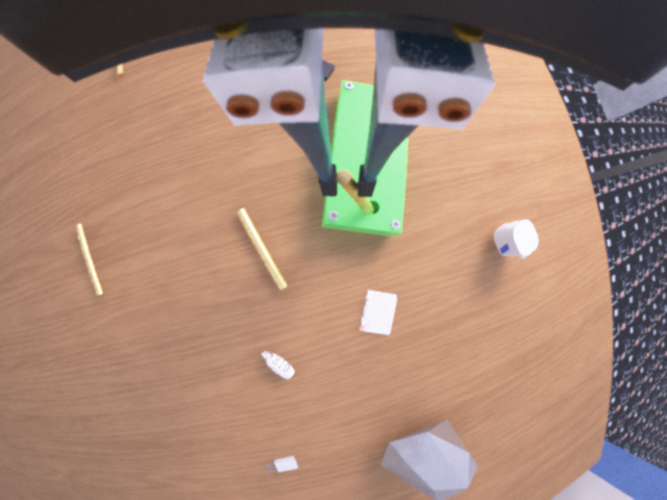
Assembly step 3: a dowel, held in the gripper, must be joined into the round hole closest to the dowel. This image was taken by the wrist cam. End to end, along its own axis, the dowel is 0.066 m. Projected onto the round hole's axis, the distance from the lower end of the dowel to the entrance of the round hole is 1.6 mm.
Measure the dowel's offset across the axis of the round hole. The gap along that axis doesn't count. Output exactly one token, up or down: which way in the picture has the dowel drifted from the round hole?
down

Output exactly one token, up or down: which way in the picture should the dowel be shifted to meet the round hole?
up

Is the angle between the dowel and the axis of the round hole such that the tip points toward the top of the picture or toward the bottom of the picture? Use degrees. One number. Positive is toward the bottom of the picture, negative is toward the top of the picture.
4

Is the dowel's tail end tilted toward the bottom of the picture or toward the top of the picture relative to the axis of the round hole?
Up

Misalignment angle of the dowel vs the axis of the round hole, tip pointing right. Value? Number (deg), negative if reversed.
23
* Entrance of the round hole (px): (372, 207)
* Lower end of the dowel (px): (368, 209)
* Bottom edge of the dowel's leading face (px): (368, 215)
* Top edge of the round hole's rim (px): (372, 200)
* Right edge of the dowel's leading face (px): (373, 209)
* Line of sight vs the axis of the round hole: 17°
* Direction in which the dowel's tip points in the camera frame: [0.29, 0.11, 0.95]
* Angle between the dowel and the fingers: 14°
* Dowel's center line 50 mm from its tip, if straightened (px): (388, 193)
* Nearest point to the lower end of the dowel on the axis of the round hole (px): (373, 206)
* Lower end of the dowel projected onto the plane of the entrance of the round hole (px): (367, 209)
